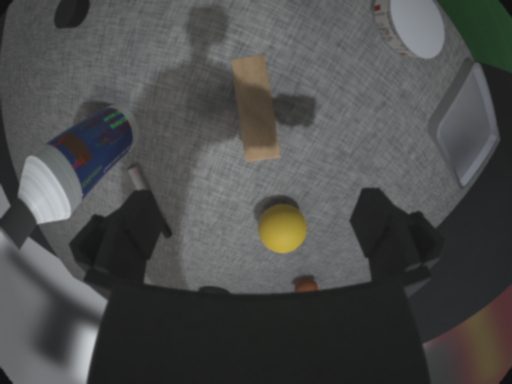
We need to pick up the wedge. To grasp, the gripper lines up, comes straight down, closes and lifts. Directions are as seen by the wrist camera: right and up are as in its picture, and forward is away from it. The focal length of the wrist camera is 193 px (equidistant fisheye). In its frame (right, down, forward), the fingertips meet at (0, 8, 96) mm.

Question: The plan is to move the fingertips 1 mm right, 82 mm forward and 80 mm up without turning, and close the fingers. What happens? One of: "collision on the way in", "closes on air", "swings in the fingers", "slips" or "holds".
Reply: holds

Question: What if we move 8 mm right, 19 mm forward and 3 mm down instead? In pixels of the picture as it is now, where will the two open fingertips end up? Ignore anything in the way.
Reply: (184, 210) and (351, 208)

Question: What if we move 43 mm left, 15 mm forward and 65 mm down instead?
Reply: (129, 289) and (273, 303)
